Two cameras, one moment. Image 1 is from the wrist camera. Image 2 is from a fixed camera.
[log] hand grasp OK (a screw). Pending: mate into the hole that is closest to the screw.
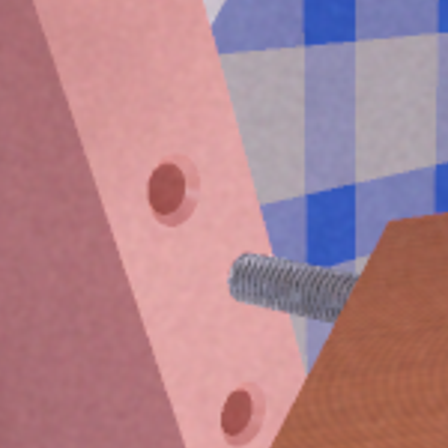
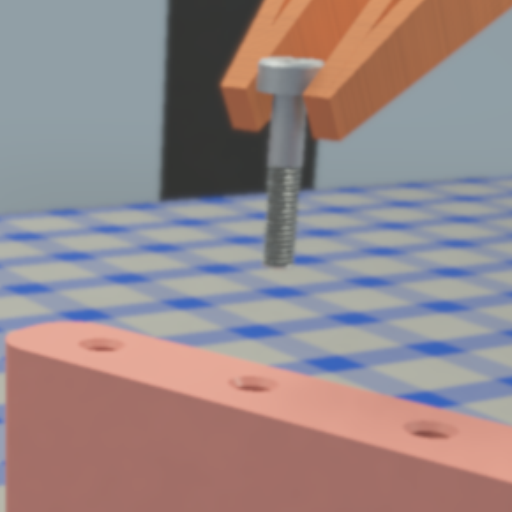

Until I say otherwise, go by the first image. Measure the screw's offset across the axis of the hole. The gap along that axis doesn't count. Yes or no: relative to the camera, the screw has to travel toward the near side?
No

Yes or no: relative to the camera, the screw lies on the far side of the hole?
No

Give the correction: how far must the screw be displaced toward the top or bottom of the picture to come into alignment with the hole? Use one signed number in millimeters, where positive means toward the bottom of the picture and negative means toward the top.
-7 mm
